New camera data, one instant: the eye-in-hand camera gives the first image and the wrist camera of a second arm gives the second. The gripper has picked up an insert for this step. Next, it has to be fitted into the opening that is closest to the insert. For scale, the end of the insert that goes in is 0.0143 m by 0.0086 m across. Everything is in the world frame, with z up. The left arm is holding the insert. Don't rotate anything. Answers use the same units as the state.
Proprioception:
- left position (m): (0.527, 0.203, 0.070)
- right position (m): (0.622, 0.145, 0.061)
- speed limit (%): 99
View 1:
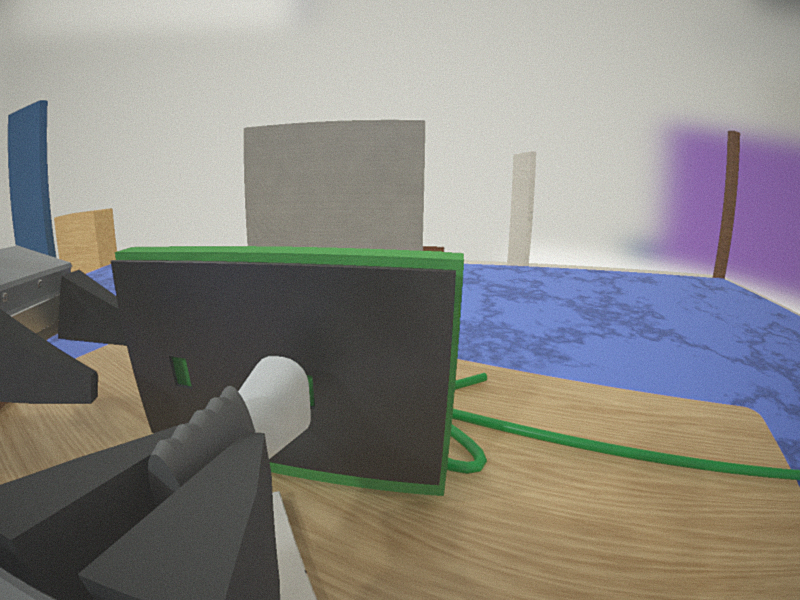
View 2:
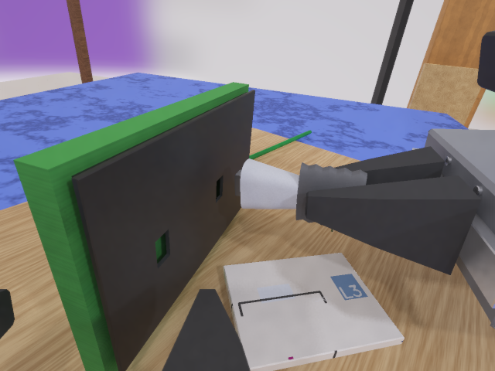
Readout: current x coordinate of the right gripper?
0.622
